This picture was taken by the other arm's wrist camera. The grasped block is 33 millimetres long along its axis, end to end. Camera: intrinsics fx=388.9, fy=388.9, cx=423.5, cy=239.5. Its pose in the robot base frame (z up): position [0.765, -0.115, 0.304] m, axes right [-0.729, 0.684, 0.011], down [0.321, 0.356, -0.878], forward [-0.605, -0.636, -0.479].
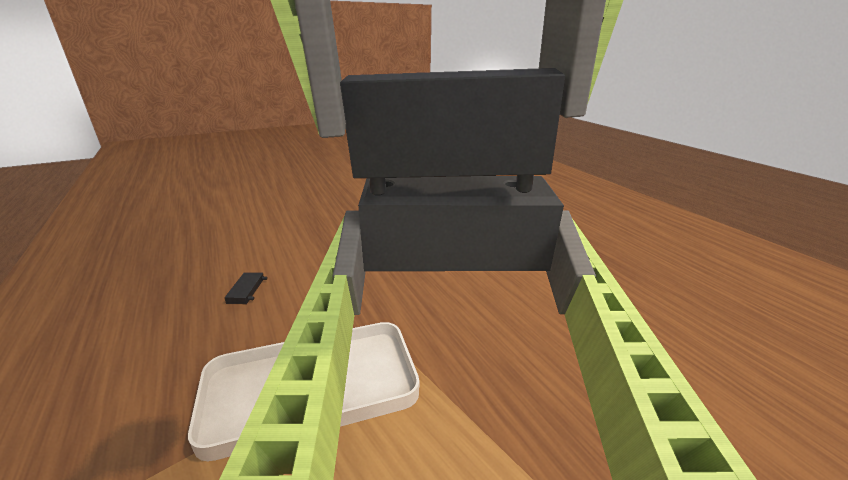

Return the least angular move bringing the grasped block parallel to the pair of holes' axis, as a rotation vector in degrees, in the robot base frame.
[-1, -3, 0]
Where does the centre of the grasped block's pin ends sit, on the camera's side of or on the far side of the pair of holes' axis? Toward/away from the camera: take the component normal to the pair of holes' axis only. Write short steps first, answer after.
Leading end at (450, 191), pair of holes at (449, 183)
Gap along the axis ≈ 3.5 mm
Pushed straight in, it lands at (449, 201)
Its miss has a component of 18.5 px towards the camera
Scale that way ≈ 1.23 px/mm
Offset = 18.5 / 1.23 = 15.0 mm
Answer: Camera's side
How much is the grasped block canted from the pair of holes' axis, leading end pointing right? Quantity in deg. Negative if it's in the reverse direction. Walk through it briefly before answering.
Leading end at (450, 191)
30 mm back along its center line: (449, 88)
If it were straight, that would be at (455, 87)
The difference has a component of 5.1 px left
At about 3.77 px/mm, that's 5.1 / 3.77 = 1.4 mm
Its tail end leans asin(1.4 / 30) = 3° that way, so its leading end points right
Answer: 3
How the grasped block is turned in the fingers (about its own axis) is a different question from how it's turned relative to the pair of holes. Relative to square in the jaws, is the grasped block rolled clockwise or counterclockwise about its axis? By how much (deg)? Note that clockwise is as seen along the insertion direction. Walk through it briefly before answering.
Across its leading end, its midline runs from (371, 193) to (531, 190)
Square in the fingers, that would run from (370, 199) to (527, 183)
So it's rolled about 11° clockwise
Answer: Clockwise, 11°
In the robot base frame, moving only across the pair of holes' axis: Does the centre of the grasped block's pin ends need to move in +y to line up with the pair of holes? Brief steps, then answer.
Move right ≈ -0.4 mm, along [-0.68, 0.74, 0.00]
Move away from the camera ≈ 15.1 mm, along [-0.74, -0.68, 0.04]
y: -0.4 × 0.74 + 15.1 × -0.68 = -10.6 mm
Answer: No
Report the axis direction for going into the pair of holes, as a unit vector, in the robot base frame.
[-0.03, -0.02, -1.00]
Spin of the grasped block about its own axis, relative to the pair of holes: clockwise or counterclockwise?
Clockwise
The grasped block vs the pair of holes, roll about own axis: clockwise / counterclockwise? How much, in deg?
Clockwise, 3°
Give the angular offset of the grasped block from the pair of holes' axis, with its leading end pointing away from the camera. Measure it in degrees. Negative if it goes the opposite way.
2
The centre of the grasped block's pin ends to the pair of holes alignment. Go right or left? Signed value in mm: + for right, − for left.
-0.4
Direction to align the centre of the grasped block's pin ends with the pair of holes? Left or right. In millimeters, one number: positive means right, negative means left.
-0.4
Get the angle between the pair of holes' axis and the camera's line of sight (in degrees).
68°
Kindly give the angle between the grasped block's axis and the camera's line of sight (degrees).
65°
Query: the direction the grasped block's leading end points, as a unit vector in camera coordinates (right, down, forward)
[0.04, 0.84, 0.54]
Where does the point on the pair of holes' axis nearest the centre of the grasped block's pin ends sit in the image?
(449, 173)
